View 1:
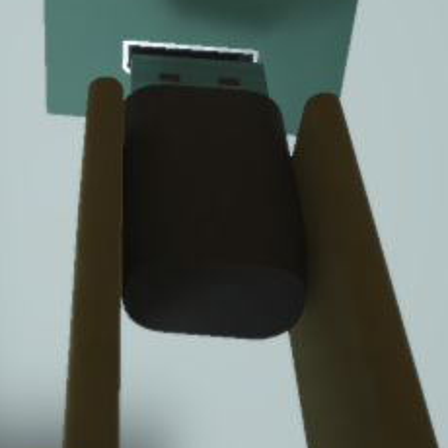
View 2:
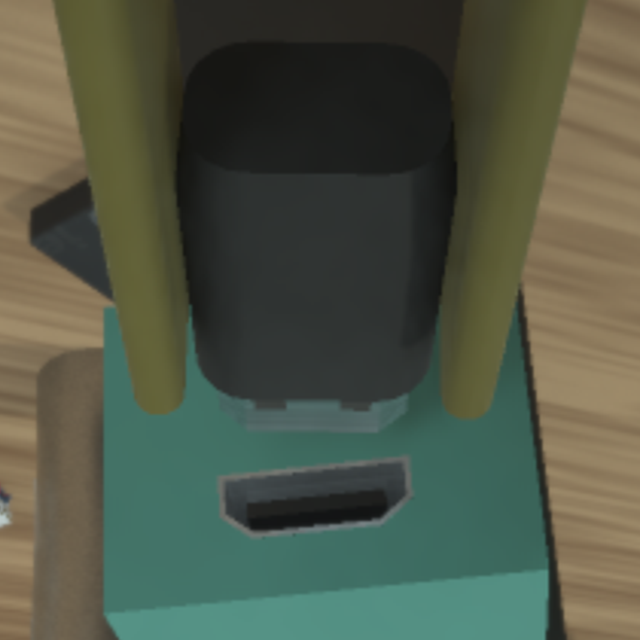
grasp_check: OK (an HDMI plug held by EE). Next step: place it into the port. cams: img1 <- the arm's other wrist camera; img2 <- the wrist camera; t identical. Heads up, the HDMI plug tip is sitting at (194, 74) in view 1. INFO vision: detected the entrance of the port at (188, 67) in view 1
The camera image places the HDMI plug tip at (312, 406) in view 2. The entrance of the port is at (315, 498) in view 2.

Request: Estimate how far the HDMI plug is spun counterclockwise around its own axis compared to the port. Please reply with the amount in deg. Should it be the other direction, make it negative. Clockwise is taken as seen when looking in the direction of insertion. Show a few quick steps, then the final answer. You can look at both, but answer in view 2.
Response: Across its leading end, its midline runs from (219, 405) to (405, 408)
Matched to the port, that would run from (220, 411) to (405, 402)
So it's rolled about 4° clockwise
Final answer: -4
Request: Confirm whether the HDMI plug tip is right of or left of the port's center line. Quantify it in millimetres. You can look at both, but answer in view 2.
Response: right, 1.5 mm
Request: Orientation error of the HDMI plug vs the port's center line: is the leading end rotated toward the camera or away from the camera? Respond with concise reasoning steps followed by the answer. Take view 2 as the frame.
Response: If it were straight, the HDMI plug would be seen about 32° from end-on
It's seen about 29° from end-on
Its rear end leans 32 - 29 = 3° toward the camera, so its leading end points away from the camera
Final answer: away
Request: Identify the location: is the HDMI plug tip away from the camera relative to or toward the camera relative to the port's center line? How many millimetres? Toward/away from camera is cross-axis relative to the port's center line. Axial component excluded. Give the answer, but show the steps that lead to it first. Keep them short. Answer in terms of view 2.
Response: View 2: leading end at (312, 406), port at (315, 498)
View 1: leading end at (194, 74), port at (188, 67)
Let g be the gap along the axis, d the offset away from view 2's camera, and s the offset to the right in view 2
s ≈ 1.5 mm
In view 2 it looks 6.7 mm out along the axis: 0.48 g + 0.87 d - 0.01 s = 6.7
In view 1 it looks 0.7 mm out along the axis: 0.5 g - 0.85 d - 0.19 s = 0.7
Solving: g = 7.8 mm, d = 3.4 mm
Final answer: away, 3.4 mm
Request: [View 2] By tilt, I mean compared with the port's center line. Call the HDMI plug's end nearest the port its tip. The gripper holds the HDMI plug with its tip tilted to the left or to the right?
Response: The tip is tilted to the left.
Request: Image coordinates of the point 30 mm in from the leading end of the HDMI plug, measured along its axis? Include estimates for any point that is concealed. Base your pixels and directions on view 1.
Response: (211, 270)
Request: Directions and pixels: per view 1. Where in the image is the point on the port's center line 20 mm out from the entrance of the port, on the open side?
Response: (173, 166)
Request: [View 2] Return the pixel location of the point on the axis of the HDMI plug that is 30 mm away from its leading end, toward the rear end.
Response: (316, 147)
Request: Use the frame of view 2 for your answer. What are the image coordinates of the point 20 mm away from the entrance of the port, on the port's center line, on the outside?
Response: (279, 357)
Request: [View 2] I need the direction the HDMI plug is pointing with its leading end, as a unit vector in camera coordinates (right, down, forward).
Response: [0.00, 0.33, 0.94]
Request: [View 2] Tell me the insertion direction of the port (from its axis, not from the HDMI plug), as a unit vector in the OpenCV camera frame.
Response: [0.12, 0.37, 0.92]
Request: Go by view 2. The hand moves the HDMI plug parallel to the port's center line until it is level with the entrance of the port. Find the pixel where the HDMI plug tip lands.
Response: (324, 457)
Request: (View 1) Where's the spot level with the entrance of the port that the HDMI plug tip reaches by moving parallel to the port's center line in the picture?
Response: (199, 40)
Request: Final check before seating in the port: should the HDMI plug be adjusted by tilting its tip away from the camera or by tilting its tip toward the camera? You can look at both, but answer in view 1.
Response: It should be adjusted by tilting its tip 3° away from the camera.
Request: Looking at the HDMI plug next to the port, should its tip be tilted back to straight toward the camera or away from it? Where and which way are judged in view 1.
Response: Its tip should be tilted back away from the camera.
